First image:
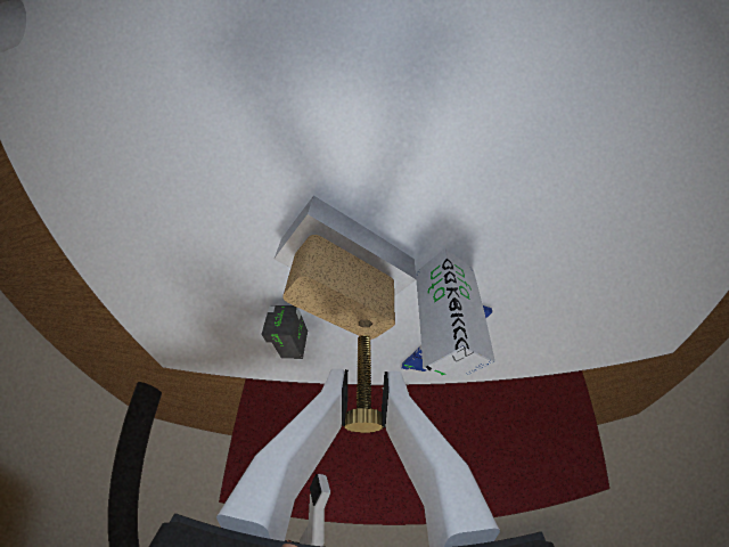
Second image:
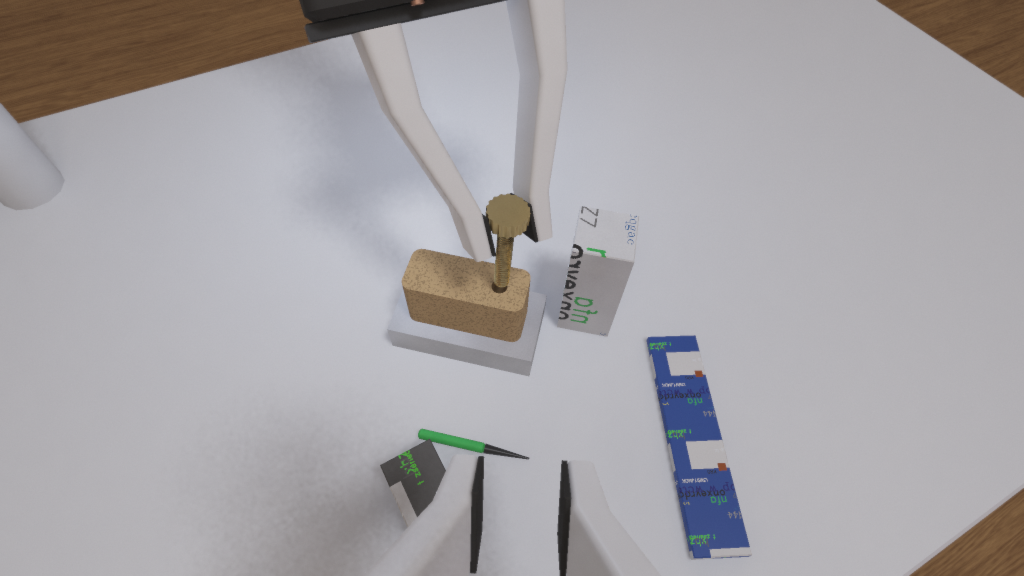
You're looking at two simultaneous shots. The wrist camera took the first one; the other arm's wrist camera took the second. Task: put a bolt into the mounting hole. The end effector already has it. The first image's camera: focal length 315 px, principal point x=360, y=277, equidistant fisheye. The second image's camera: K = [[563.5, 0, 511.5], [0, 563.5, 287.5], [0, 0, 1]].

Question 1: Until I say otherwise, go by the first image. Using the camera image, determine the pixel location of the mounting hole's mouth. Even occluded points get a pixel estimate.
x=365, y=323

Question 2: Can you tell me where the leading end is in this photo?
x=364, y=338

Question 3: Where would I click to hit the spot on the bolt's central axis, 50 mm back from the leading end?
x=363, y=419

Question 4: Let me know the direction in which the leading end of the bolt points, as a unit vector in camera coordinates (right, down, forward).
[0.01, -0.73, 0.69]

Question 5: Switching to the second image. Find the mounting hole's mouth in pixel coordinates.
x=499, y=286

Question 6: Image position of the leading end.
x=501, y=281

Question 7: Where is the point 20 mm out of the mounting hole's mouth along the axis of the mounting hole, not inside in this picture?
x=499, y=264

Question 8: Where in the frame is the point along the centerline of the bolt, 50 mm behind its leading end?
x=507, y=216

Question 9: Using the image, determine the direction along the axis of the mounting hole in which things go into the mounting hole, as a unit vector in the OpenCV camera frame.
[-0.03, 0.54, 0.84]

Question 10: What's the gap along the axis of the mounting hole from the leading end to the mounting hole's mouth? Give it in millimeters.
8 mm

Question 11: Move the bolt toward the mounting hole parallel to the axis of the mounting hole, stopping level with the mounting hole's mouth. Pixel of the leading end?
x=501, y=290

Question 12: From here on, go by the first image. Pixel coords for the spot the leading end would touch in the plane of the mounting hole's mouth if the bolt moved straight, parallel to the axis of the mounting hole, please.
x=364, y=326

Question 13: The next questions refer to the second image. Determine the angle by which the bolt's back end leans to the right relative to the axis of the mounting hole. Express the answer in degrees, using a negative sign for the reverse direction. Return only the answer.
2

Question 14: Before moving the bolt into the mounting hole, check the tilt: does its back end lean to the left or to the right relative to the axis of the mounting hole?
Right

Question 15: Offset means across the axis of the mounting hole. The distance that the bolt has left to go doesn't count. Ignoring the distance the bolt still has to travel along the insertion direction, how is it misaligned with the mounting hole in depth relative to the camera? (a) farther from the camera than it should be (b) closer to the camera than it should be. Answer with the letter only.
b

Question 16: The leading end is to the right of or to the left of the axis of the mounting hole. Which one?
Right

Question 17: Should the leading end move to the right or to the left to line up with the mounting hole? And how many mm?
Left, 1 mm

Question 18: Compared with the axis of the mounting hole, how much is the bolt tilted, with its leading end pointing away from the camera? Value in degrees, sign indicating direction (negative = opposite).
-1
